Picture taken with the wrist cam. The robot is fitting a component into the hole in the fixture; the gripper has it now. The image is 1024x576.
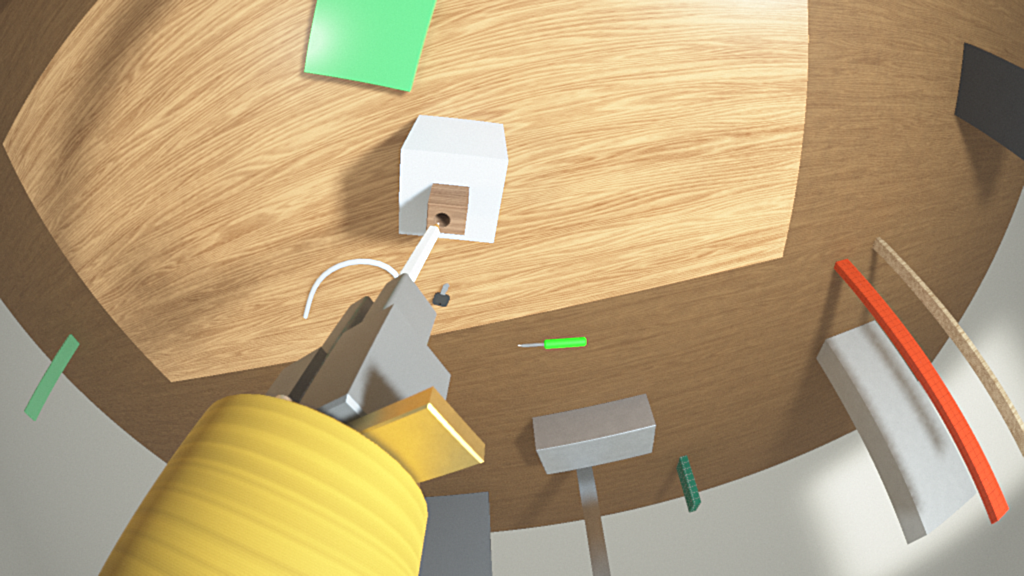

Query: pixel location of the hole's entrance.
x=441, y=220

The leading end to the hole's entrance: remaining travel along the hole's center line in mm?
9.1 mm

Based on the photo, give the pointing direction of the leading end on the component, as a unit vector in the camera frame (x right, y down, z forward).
[0.00, -0.43, 0.90]

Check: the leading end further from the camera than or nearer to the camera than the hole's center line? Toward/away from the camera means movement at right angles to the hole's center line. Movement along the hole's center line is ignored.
Nearer

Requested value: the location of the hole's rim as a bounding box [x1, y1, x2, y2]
[433, 212, 450, 227]

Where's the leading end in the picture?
x=438, y=223

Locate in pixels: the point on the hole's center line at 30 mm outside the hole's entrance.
x=438, y=242

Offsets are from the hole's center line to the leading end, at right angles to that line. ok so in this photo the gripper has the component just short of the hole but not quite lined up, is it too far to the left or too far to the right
too far to the left

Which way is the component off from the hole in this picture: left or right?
left

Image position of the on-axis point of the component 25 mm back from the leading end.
x=431, y=234

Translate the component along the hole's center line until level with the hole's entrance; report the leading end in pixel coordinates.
x=439, y=217

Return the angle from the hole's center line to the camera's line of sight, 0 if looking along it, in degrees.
31

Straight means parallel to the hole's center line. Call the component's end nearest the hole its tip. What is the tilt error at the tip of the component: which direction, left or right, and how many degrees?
Right, 7°

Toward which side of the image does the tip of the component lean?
Right

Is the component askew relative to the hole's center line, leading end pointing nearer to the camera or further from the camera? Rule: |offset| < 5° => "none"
Further
